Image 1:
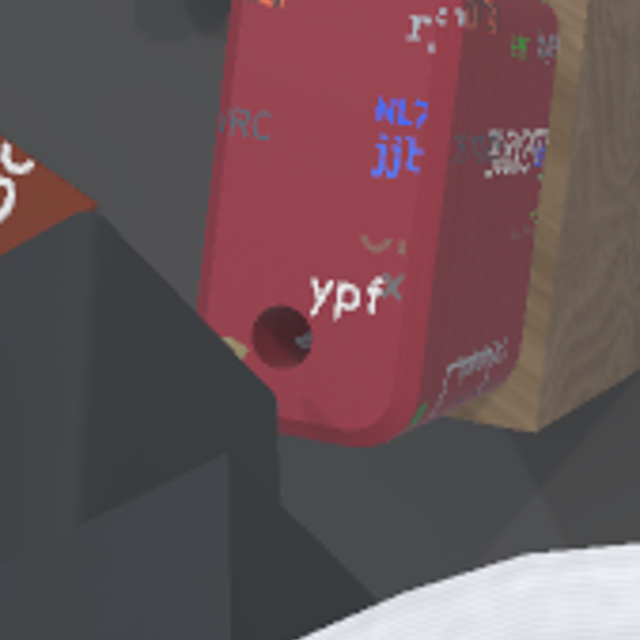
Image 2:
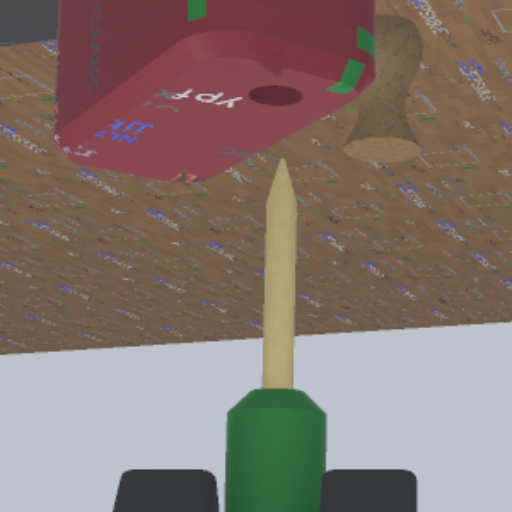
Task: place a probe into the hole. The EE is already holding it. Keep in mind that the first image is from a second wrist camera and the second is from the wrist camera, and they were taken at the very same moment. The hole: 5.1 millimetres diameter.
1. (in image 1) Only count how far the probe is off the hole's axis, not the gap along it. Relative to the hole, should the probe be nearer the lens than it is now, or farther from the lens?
Nearer
